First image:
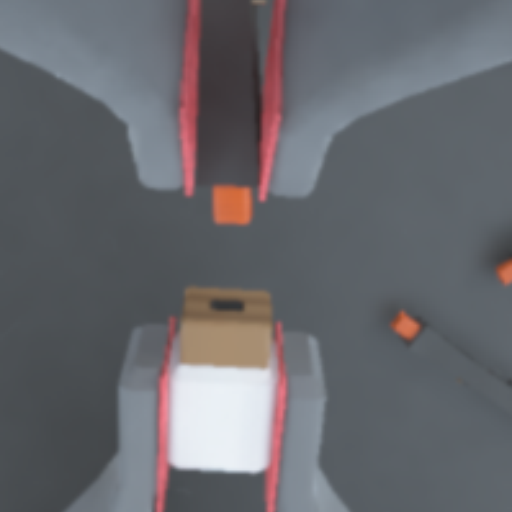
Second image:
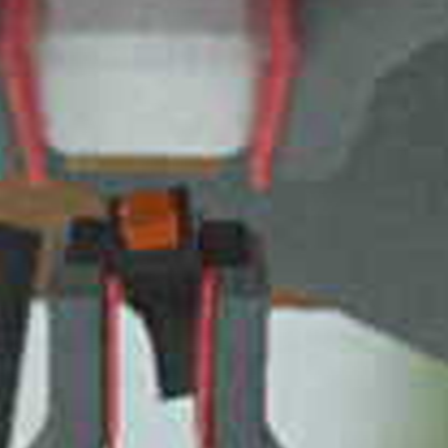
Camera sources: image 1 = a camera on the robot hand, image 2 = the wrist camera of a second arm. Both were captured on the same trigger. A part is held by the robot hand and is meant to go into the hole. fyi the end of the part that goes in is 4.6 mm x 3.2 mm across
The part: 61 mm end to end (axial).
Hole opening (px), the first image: (227, 305)
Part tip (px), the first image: (233, 218)
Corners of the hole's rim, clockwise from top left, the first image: (210, 298), (244, 300), (245, 312), (209, 310)
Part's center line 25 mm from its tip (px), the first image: (227, 18)
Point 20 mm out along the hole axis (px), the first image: (236, 168)
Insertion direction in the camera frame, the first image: [-0.06, 0.92, 0.39]
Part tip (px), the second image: (146, 209)
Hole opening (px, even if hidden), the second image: (147, 109)
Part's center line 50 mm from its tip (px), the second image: (179, 349)
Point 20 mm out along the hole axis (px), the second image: (146, 194)
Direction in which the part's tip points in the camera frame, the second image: [-0.07, -0.32, -0.95]
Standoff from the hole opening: 14.3 mm
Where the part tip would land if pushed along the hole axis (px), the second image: (147, 150)
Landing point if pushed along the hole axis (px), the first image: (226, 317)
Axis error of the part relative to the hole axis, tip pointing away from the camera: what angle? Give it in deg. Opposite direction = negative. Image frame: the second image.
1
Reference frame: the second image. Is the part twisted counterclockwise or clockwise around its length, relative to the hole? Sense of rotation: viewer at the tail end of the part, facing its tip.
Clockwise
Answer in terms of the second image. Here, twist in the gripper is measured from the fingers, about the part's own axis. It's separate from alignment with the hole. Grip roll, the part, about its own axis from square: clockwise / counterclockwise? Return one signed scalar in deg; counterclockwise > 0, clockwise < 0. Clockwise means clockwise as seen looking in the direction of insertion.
-8
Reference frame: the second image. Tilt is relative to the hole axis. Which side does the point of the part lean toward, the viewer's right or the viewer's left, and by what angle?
The viewer's left, 5°
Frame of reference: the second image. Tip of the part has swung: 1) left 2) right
1
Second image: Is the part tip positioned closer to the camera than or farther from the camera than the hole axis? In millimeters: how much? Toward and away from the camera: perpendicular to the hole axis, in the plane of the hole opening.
Closer, 3.4 mm
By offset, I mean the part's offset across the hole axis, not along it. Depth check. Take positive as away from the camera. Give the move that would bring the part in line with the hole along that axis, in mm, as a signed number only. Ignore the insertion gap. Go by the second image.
+3.4
